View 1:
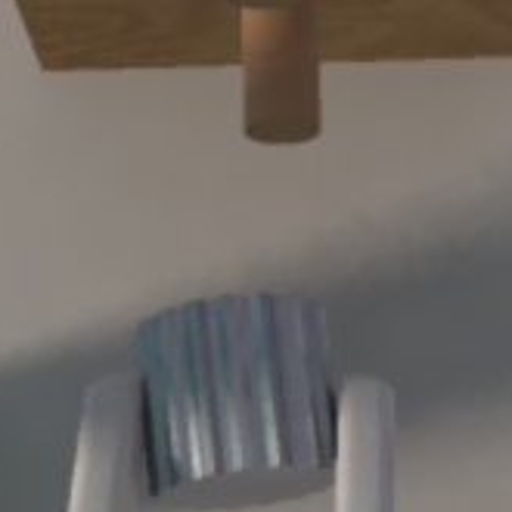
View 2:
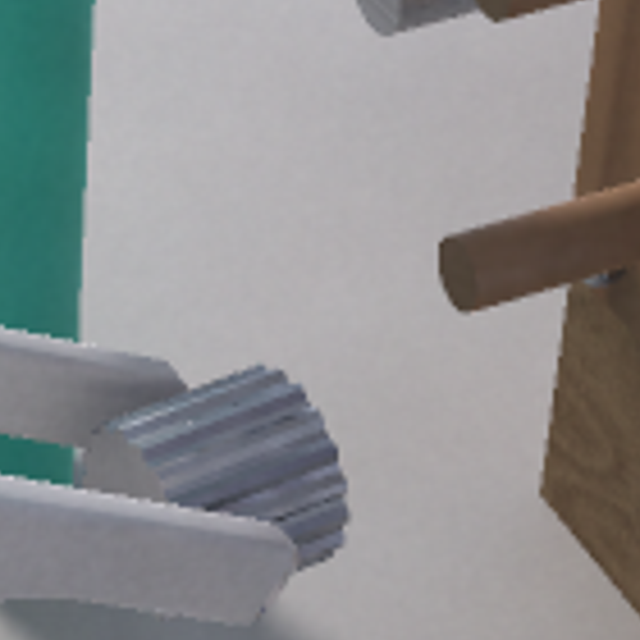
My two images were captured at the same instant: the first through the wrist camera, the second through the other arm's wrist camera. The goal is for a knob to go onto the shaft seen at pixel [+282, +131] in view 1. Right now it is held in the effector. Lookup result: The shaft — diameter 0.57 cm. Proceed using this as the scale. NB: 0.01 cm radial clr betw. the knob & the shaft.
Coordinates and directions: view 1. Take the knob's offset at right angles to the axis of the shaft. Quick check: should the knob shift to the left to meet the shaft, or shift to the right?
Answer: It should shift to the right.
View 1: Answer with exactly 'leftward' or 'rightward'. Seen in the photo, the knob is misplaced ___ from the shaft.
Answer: leftward
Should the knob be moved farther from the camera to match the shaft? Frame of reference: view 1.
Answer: No
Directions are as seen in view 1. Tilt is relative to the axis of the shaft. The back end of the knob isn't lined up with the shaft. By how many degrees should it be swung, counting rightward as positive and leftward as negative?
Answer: -6°
